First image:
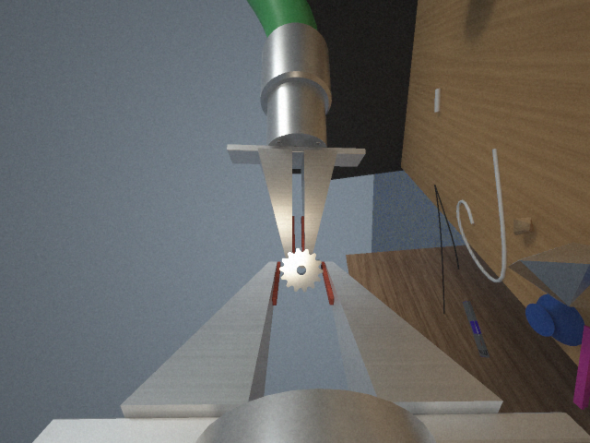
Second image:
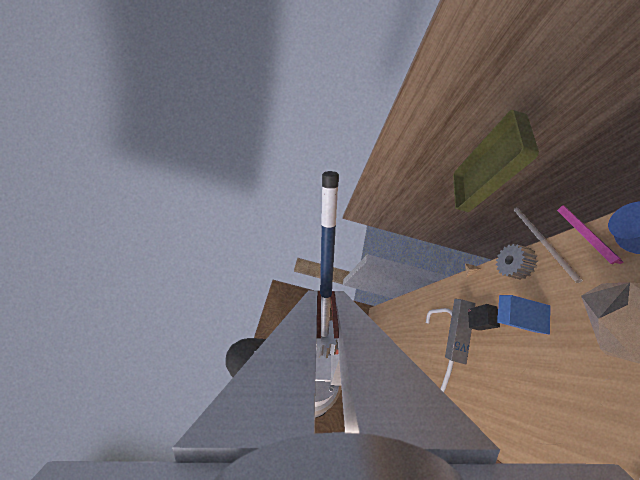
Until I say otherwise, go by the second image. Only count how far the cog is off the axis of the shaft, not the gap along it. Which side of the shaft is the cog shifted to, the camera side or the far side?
The far side, 3 mm.
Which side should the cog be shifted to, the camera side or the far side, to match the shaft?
The camera side, 3 mm.
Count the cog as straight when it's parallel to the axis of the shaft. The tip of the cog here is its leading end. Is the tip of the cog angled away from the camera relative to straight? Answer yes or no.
yes
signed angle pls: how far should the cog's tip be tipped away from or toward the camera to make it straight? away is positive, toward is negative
-5°
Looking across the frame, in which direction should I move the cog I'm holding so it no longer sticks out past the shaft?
To the right.
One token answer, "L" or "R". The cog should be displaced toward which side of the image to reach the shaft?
R
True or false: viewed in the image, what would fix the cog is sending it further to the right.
True
